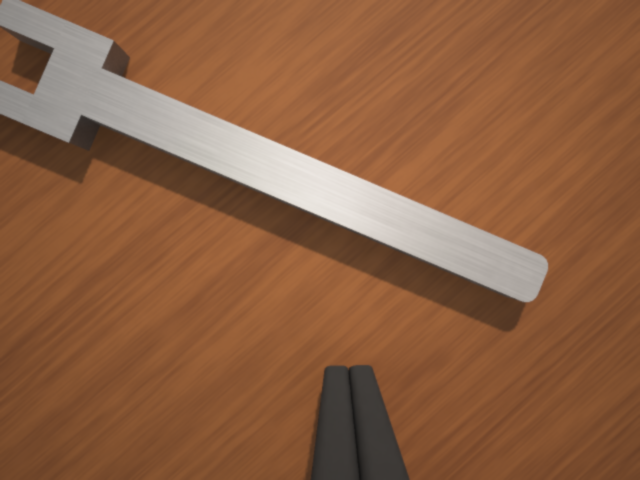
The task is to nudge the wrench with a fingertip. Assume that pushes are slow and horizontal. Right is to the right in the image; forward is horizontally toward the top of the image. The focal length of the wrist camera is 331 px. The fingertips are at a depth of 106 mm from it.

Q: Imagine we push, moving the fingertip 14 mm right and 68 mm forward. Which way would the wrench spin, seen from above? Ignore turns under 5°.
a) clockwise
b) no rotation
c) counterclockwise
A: c

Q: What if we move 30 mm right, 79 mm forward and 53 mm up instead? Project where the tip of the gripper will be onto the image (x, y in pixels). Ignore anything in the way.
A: [558, 32]
